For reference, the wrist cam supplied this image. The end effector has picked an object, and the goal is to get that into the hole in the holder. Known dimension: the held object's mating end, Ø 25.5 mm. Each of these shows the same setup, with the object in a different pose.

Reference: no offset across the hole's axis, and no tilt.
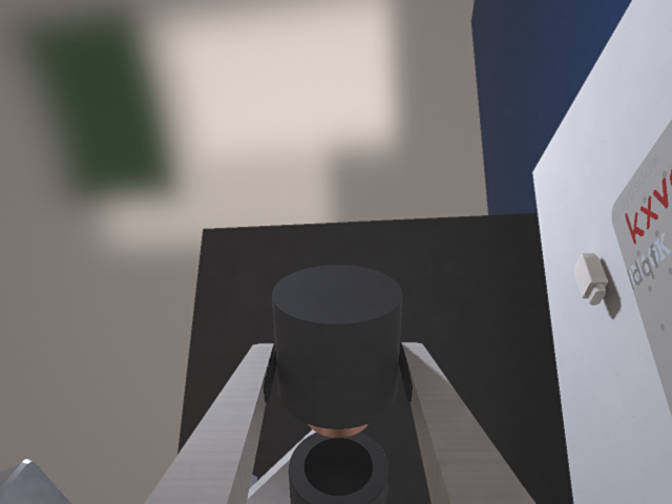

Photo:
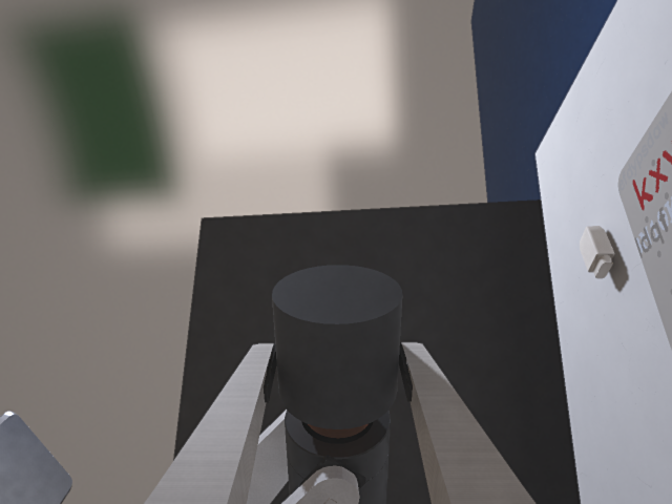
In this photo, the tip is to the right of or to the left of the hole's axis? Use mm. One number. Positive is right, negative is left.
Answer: 0.3
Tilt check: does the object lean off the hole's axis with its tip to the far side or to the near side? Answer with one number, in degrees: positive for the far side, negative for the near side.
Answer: 0
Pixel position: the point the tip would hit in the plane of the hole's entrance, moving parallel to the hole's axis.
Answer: (338, 415)
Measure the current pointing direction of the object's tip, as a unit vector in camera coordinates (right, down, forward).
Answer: [0.01, 0.93, 0.36]

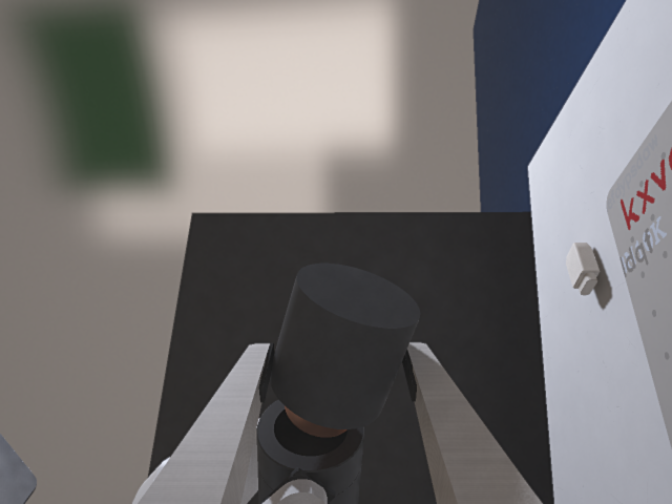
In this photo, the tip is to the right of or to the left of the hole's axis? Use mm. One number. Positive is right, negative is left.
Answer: 2.3
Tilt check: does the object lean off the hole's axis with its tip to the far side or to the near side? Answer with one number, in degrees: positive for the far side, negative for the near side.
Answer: -1
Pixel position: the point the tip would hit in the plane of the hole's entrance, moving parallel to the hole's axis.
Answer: (317, 421)
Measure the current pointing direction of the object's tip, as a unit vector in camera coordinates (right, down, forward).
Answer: [-0.28, 0.90, 0.33]

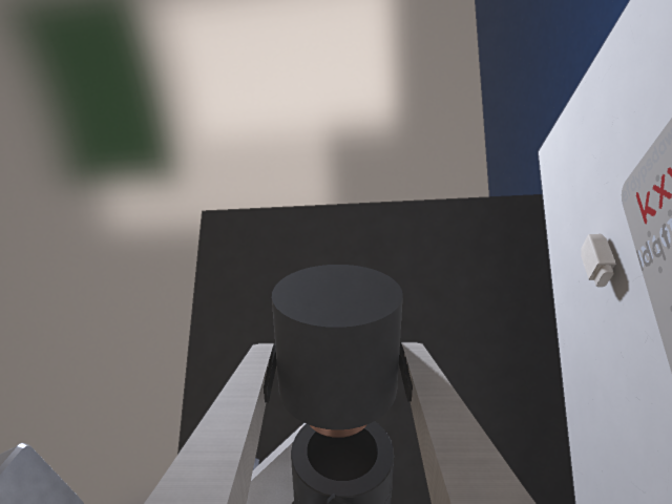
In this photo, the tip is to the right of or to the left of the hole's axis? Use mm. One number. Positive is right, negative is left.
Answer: -1.5
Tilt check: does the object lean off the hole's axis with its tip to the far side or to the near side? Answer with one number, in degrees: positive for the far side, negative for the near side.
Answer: -1
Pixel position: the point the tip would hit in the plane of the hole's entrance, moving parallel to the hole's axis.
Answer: (338, 443)
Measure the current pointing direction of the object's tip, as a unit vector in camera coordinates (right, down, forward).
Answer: [0.01, 0.92, 0.39]

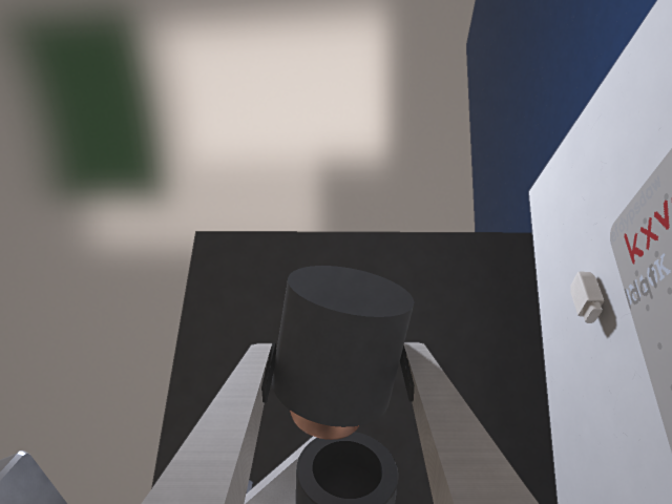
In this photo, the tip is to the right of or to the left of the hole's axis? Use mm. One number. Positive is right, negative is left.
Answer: -9.4
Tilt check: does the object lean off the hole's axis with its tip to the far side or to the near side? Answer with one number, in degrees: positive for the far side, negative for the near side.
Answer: -4
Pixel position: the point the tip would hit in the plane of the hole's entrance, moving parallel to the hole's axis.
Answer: (322, 467)
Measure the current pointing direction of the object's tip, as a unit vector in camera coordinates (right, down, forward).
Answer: [-0.18, 0.95, 0.27]

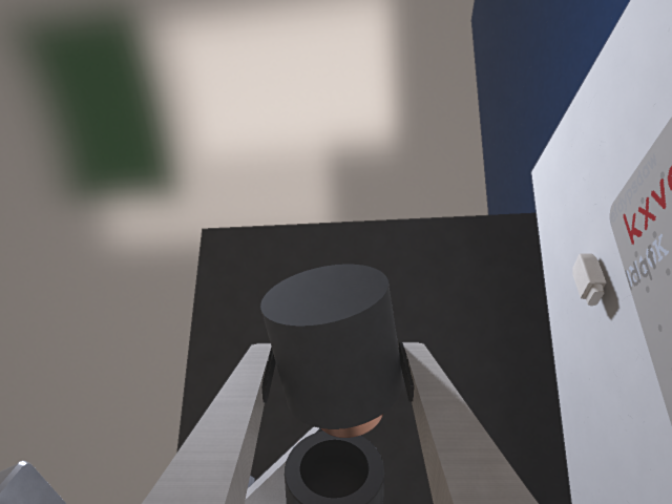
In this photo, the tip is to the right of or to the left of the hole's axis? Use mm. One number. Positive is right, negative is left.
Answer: 6.0
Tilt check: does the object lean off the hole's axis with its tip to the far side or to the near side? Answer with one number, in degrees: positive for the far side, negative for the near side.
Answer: -1
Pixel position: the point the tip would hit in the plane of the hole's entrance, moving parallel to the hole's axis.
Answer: (349, 466)
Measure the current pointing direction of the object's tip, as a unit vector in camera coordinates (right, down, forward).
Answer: [0.18, 0.92, 0.35]
